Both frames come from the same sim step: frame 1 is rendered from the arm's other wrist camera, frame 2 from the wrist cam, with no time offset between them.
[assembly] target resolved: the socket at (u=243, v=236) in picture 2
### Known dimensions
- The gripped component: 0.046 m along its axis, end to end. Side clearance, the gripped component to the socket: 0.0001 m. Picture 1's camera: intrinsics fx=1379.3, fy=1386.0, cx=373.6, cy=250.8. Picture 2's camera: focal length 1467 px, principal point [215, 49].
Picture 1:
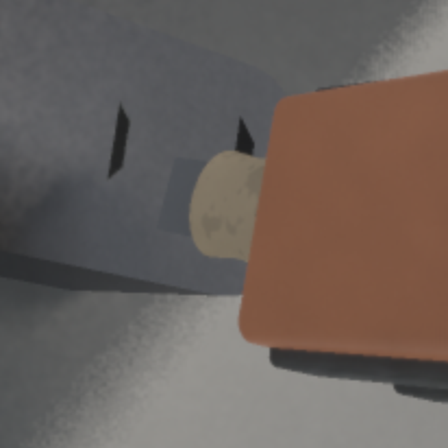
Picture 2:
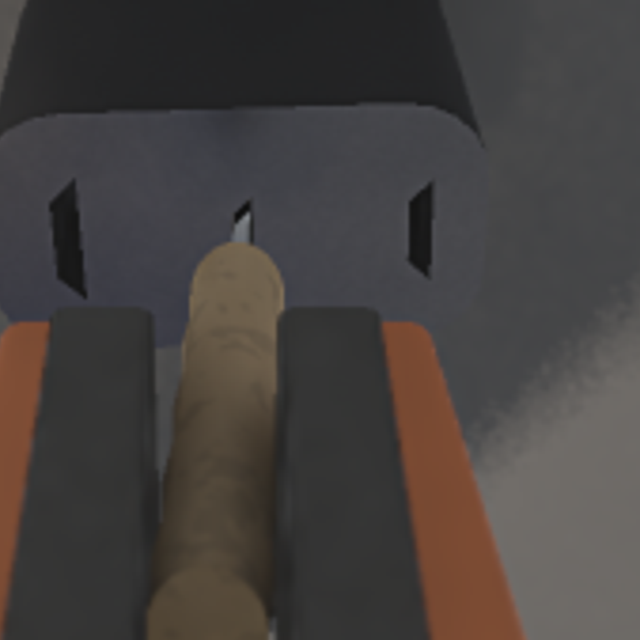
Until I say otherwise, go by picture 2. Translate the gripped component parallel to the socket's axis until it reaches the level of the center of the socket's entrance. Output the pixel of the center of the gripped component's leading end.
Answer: [240, 183]

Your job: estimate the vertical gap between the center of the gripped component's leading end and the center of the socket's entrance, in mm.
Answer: 10.5 mm

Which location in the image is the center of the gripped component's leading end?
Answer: [241, 249]

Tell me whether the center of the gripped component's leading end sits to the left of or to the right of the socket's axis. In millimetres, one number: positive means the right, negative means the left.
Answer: -0.2

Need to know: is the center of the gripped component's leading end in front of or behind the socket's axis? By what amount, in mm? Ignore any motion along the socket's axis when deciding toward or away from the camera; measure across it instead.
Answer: In front, 6.0 mm

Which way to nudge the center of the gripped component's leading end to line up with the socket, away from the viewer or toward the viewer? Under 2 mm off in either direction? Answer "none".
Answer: Away

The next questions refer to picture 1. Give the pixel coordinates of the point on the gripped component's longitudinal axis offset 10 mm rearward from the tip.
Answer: [232, 205]

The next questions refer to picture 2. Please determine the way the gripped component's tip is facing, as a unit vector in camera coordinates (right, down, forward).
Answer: [0.06, -0.36, 0.93]

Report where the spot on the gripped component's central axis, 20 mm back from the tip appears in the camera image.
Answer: [230, 379]

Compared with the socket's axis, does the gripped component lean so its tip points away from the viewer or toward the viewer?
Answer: Away

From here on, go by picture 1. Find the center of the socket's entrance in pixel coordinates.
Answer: [120, 142]

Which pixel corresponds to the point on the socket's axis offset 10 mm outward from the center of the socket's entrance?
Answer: [174, 137]

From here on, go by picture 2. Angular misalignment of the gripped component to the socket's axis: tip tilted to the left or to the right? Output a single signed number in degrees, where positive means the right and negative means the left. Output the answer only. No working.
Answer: +3

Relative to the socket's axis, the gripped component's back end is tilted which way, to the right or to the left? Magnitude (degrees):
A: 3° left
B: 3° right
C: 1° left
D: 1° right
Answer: A

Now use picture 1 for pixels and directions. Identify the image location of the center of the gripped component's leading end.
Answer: [170, 194]

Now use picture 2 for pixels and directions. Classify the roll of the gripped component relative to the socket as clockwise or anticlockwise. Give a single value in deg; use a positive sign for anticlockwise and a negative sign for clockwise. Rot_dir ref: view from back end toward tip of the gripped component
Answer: -2

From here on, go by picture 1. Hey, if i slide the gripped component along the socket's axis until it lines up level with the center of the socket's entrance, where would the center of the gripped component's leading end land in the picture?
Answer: [113, 197]

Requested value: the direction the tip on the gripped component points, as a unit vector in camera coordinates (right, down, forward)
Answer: [-0.71, -0.14, 0.69]
